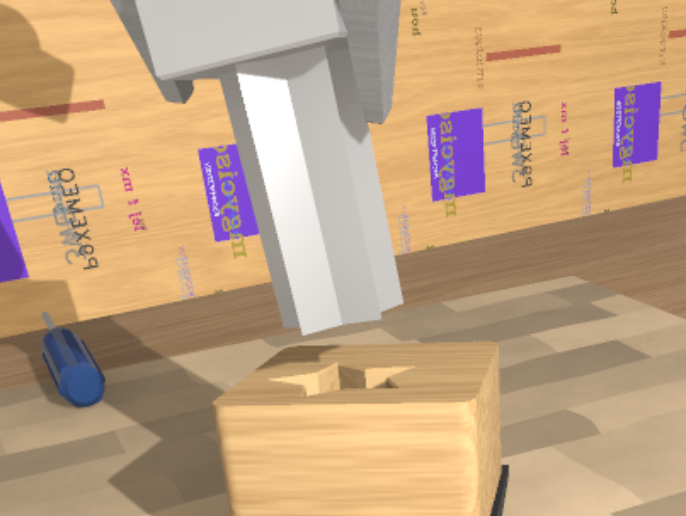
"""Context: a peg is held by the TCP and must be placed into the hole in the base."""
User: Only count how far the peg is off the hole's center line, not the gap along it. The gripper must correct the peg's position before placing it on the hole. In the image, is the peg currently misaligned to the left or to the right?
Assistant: To the right
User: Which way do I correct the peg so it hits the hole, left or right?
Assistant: left
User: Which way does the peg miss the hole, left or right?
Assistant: right
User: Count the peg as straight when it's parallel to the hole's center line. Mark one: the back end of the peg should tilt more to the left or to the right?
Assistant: right
